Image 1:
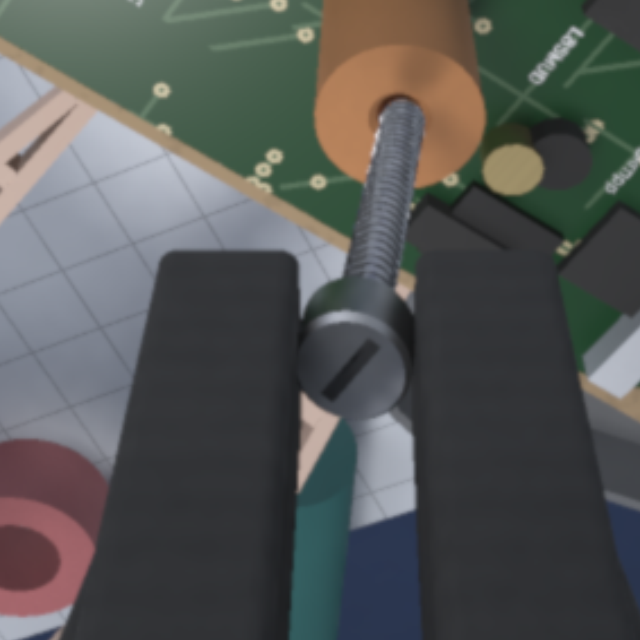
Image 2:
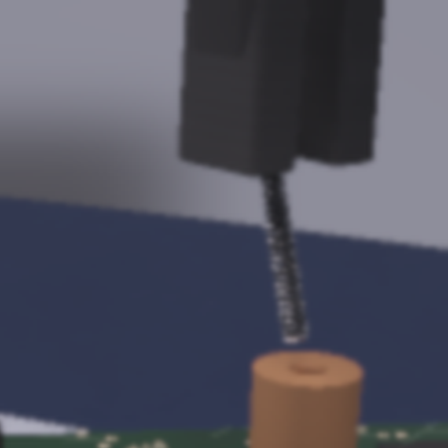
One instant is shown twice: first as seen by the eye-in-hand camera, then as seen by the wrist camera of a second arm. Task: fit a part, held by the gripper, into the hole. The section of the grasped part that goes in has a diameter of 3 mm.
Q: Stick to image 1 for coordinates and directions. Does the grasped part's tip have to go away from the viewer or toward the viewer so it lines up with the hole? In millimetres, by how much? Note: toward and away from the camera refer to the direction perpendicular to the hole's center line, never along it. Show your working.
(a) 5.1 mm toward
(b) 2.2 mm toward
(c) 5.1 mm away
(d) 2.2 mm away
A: Image 1: leading end at [403, 118], hole at [399, 118]
Image 2: leading end at [295, 337], hole at [308, 368]
Let g be the gap along the axis, d the offset away from image 1's camera, and s the offset to the right in image 1
s ≈ 0.3 mm
In image 1 it looks 0.0 mm out along the axis: 0.58 g + 0.81 d = 0.0
In image 2 it looks 3.4 mm out along the axis: 0.95 g - 0.19 d + 0.24 s = 3.4
Solving: g = 3.1 mm, d = -2.2 mm
Answer: d
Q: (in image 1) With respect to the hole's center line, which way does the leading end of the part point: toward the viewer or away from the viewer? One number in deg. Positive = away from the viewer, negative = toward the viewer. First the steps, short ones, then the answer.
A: If it were straight, the part would be seen about 36° from end-on
It's seen about 28° from end-on
Its rear end leans 36 - 28 = 8° toward the viewer, so its leading end points away from the viewer
Answer: 8
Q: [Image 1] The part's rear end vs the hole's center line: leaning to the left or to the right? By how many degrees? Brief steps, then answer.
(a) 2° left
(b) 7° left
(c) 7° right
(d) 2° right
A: Leading end at [403, 118]
20 mm back along its center line: [363, 310]
If it were straight, that would be at [414, 360]
The difference has a component of 48.7 px to the left
At about 19.83 px/mm, that's 48.7 / 19.83 = 2.5 mm
Its rear end leans asin(2.5 / 20) = 7° that way, so its leading end points to the right
Answer: b
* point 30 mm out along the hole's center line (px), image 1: [415, 521]
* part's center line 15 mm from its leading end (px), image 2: [276, 205]
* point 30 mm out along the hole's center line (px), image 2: [323, 96]
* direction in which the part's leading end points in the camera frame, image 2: [0.16, 0.93, 0.33]
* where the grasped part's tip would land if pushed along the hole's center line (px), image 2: [294, 363]
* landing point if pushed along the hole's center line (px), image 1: [402, 92]
